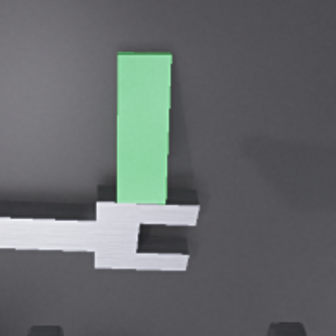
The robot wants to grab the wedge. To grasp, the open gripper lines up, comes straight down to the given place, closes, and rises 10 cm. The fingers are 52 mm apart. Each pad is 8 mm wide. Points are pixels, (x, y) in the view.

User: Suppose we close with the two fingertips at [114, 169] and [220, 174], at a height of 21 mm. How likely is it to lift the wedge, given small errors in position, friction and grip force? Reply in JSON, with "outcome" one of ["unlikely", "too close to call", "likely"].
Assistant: {"outcome": "too close to call"}
